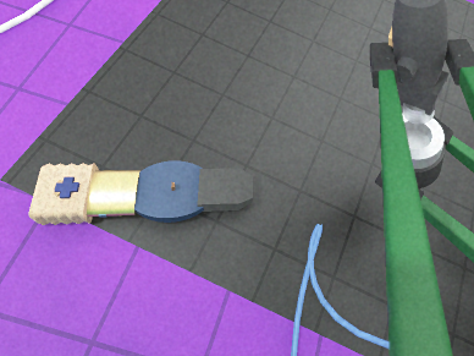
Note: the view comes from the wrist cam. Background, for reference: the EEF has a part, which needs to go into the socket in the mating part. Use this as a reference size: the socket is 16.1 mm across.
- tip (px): (418, 112)
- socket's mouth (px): (414, 134)
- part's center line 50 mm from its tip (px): (419, 30)
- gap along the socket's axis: 10.1 mm
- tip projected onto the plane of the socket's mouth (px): (416, 125)
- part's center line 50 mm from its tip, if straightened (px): (429, 29)
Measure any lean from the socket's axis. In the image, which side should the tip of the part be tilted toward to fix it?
Left
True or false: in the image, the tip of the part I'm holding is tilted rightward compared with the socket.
True
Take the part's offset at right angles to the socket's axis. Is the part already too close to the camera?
No
